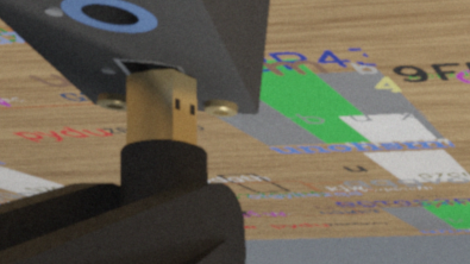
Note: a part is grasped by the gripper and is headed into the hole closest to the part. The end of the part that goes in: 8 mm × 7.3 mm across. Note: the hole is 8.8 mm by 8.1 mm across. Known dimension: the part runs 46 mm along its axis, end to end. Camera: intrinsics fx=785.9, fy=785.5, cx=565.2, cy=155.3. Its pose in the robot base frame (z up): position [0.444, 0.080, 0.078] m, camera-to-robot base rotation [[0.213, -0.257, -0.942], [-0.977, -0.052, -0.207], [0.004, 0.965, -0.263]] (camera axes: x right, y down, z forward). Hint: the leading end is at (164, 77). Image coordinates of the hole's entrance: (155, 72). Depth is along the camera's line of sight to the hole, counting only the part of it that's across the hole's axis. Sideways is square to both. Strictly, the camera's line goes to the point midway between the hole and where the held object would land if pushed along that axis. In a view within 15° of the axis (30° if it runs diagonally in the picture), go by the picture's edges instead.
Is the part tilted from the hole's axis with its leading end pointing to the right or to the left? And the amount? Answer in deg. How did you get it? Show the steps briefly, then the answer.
Leading end at (164, 77)
10 mm back along its center line: (165, 136)
If it were straight, that would be at (156, 136)
The difference has a component of 8.3 px to the right
At about 7.08 px/mm, that's 8.3 / 7.08 = 1.2 mm
Its rear end leans asin(1.2 / 10) = 7° that way, so its leading end points to the left
Answer: 7° left
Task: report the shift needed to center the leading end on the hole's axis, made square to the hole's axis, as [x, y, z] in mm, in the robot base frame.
[0.1, 1.5, 0.0]
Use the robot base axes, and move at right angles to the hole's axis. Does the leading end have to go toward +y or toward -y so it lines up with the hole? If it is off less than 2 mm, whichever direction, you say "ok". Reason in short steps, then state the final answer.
Move to the right ≈ -1.4 mm, along [-0.28, -0.96, 0.00]
Move further from the camera ≈ 0.3 mm, along [-0.96, 0.28, 0.00]
y: -1.4 × -0.96 + 0.3 × 0.28 = 1.4 mm
Answer: ok
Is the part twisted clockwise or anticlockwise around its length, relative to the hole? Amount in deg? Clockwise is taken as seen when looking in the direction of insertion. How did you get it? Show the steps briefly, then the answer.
Across its leading end, its midline runs from (145, 81) to (184, 73)
Matched to the hole, that would run from (140, 78) to (189, 76)
So it's rolled about 25° anticlockwise
Answer: 25° anticlockwise
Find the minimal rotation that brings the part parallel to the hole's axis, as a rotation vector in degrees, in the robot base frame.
[-7, 1, 0]
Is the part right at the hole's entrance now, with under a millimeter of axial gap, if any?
yes
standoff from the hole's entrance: 0.7 mm
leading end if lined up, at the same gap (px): (154, 76)
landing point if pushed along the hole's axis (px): (165, 73)
